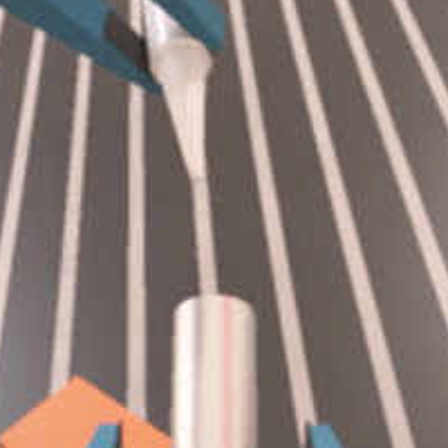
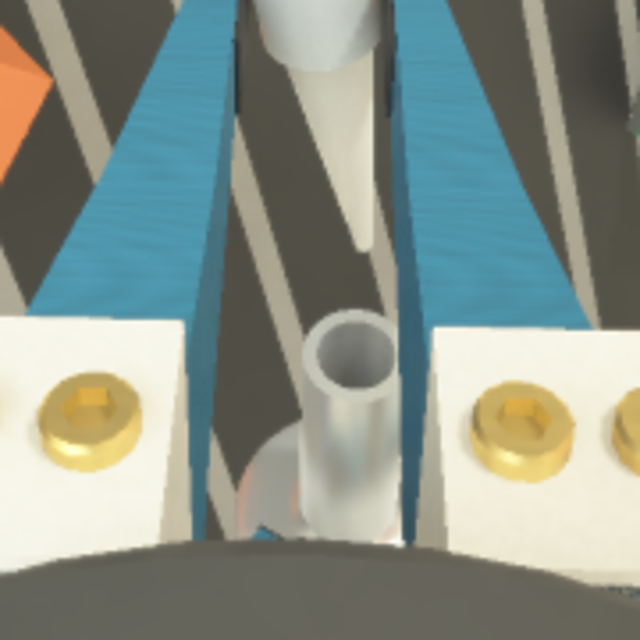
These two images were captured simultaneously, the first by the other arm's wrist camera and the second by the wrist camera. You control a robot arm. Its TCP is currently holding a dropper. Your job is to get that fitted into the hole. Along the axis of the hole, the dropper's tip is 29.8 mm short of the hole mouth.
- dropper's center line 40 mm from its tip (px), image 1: [179, 54]
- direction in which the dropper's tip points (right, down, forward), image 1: [0.11, 0.81, -0.57]
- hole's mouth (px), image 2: [356, 354]
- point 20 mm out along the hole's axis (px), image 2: [361, 261]
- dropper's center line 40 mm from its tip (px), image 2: [319, 2]
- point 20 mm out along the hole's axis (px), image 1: [215, 230]
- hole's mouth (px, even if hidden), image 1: [214, 317]
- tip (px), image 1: [197, 179]
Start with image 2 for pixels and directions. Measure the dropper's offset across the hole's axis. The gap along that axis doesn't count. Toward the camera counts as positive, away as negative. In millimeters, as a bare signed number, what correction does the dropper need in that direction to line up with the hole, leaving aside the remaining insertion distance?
-5
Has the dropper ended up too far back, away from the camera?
No
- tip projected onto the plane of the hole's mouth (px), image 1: [194, 306]
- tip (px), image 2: [364, 244]
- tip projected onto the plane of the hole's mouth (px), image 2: [355, 387]
